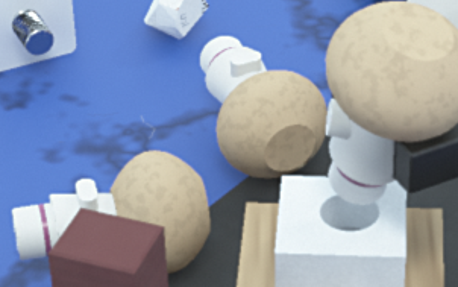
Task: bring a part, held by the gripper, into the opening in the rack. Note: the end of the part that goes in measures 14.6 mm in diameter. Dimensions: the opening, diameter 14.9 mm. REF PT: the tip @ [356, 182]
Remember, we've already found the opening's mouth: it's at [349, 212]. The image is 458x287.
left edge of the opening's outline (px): [319, 211]
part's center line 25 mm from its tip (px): [383, 115]
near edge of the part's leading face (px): [354, 203]
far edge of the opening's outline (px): [350, 193]
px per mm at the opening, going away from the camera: 2.6
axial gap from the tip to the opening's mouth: 8.4 mm
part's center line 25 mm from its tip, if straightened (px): [358, 99]
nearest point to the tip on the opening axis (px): [350, 185]
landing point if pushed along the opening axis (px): [355, 208]
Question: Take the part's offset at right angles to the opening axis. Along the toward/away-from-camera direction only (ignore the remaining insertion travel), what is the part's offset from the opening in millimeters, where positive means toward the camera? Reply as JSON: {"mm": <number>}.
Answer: {"mm": -1.3}
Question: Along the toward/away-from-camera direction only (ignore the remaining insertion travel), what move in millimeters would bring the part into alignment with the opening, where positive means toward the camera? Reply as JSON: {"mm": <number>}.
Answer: {"mm": 1.3}
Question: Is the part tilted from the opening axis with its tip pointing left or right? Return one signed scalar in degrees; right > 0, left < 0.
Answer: -14
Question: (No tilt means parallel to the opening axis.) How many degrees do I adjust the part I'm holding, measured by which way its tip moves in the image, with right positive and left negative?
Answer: 14°
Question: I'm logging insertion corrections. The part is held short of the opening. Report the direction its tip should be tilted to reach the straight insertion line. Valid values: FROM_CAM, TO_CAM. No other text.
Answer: TO_CAM
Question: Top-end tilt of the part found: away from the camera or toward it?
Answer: The top end is tilted 11° toward the camera.
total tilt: 18°
